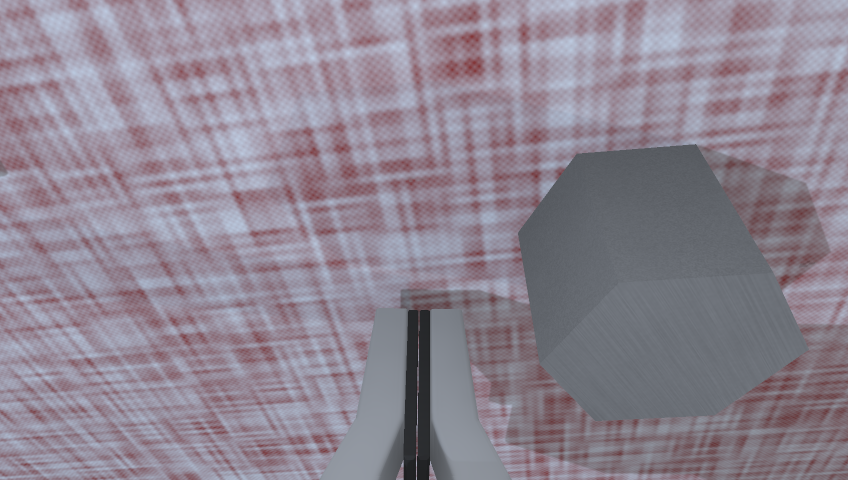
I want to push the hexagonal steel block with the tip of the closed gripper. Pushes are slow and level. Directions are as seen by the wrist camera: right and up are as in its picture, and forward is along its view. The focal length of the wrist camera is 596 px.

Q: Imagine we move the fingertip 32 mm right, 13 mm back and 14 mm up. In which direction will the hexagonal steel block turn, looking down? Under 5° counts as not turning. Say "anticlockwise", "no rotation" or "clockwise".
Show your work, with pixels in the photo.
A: The push goes from (418, 331) to (578, 271).
In the photo, it goes mostly right.
The center of mass is at (645, 283). Projected to the push's height, it's at (633, 251).
The push's line passes through the center of mass.
Pushing right, through the center of mass, slides it with almost no turn.
Answer: no rotation
